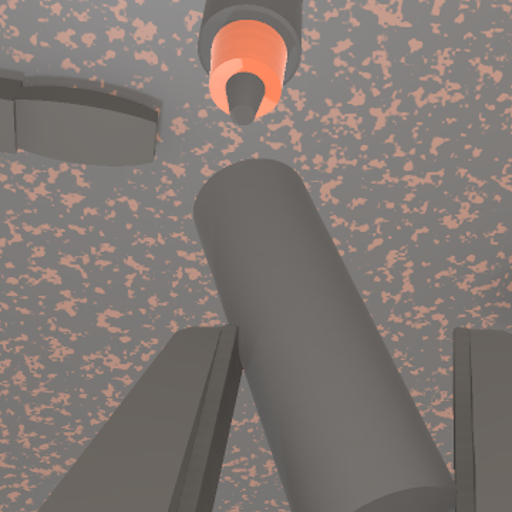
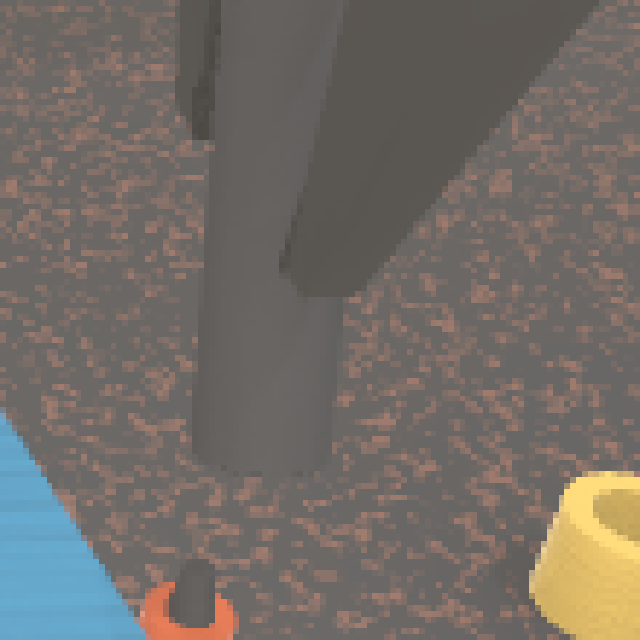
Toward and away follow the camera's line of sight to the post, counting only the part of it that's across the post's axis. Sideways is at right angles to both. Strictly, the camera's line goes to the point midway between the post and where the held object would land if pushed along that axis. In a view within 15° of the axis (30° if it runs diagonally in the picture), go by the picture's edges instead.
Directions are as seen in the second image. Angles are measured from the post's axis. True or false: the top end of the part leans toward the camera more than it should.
False

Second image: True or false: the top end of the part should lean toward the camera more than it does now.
True

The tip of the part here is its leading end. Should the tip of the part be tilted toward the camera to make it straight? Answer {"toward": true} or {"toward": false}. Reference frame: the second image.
{"toward": false}

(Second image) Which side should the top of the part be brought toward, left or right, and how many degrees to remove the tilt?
Right, 9°

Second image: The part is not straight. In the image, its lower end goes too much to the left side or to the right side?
right

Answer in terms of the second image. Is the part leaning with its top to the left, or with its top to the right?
Top to the left

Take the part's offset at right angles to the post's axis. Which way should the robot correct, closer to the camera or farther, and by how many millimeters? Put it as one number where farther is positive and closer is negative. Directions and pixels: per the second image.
-3.4 mm

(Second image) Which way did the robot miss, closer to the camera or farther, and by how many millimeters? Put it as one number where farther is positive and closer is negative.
+3.4 mm

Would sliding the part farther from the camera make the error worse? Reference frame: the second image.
Yes

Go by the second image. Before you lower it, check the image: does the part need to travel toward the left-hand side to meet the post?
Yes
